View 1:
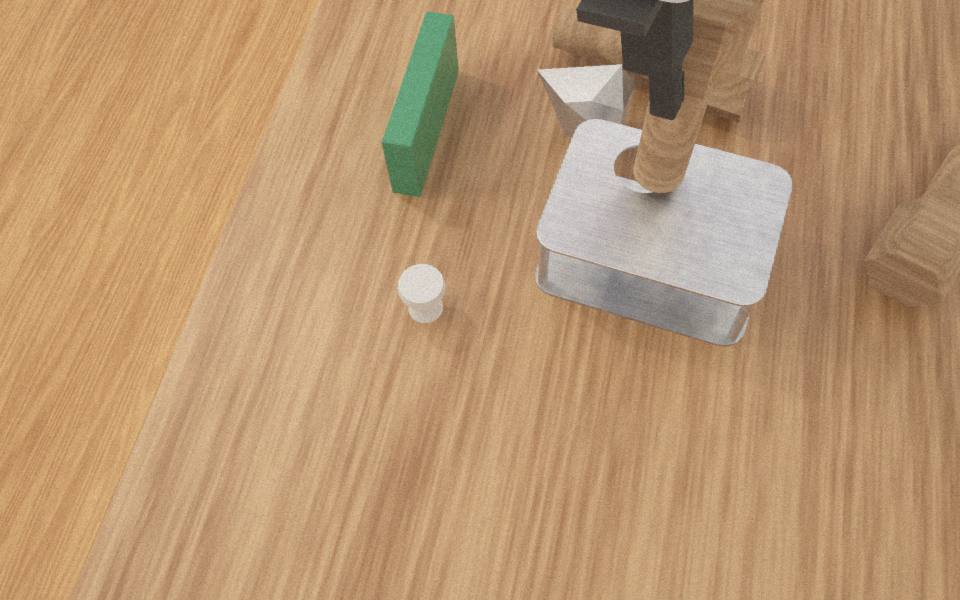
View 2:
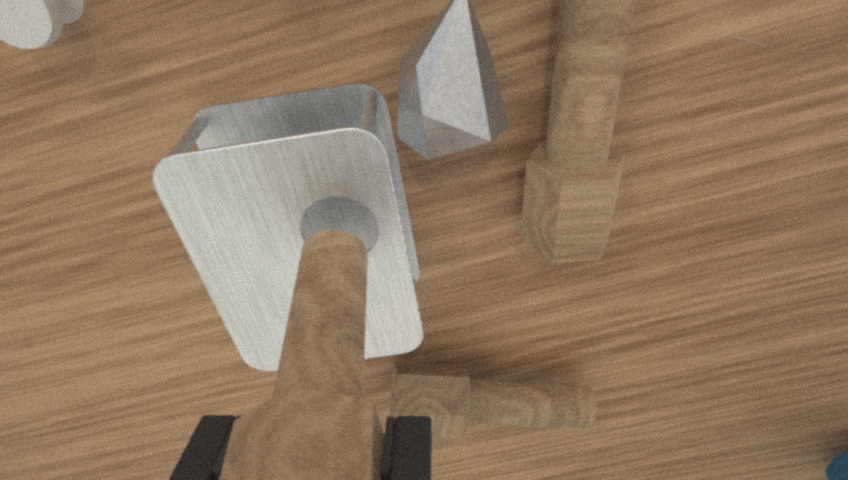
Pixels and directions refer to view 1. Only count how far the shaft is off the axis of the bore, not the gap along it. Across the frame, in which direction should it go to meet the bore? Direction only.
left

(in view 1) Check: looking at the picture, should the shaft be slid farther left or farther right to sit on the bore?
Farther left

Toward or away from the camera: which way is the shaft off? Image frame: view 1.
Toward the camera

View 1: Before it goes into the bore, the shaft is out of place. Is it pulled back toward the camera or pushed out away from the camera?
Pulled back

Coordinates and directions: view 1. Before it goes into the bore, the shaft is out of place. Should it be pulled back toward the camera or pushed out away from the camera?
Pushed out
